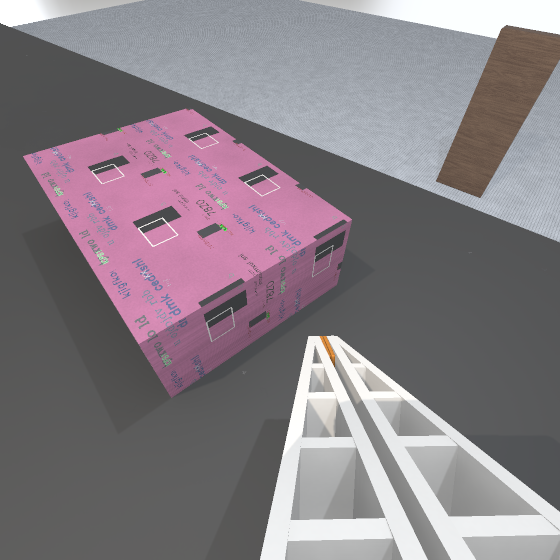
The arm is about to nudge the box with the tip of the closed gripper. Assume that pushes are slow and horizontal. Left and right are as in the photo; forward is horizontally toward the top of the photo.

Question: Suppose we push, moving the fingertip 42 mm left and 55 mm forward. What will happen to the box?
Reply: It slides along with almost no turn.

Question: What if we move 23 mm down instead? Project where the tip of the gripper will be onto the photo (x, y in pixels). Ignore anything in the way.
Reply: [315, 382]

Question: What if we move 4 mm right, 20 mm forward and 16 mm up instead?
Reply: [333, 285]
